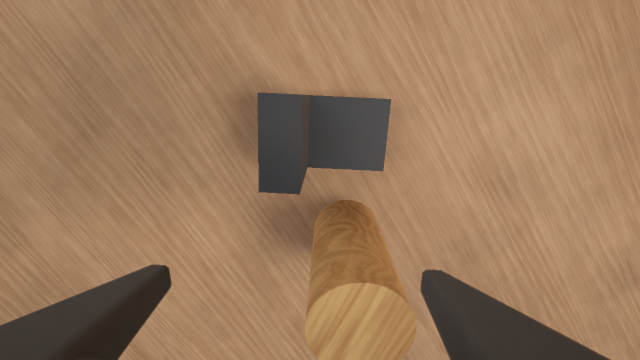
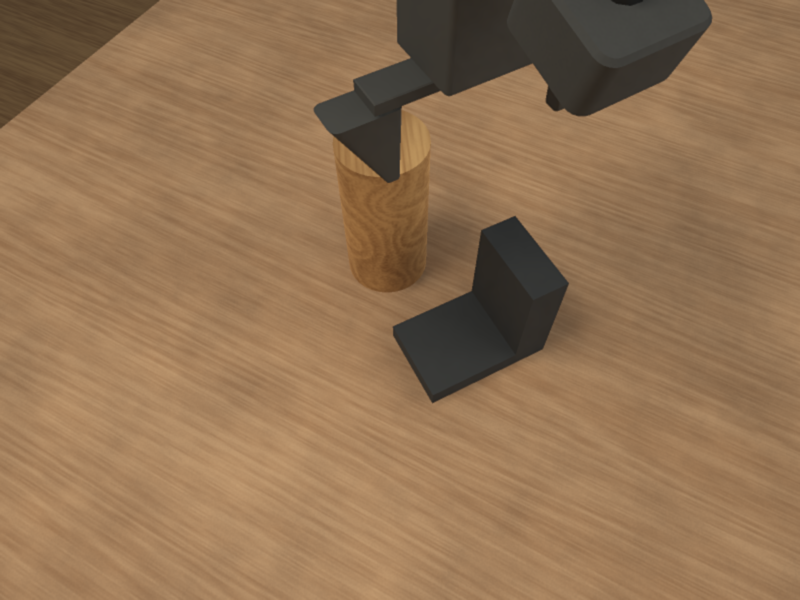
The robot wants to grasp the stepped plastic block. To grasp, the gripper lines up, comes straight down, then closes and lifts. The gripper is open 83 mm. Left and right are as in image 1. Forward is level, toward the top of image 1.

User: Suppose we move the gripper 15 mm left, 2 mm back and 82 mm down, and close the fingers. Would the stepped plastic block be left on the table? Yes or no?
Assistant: Yes

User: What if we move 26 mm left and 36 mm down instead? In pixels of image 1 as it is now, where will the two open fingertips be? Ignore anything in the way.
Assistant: (154, 228) and (337, 231)

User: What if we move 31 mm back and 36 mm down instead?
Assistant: (218, 287) and (391, 291)
